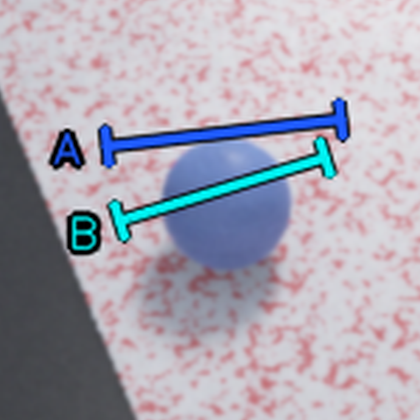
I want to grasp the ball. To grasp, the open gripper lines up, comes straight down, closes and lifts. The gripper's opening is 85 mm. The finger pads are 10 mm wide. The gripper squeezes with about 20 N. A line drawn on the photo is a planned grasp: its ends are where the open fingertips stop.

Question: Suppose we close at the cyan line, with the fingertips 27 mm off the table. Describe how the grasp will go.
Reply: It's held firmly, and lifts cleanly.
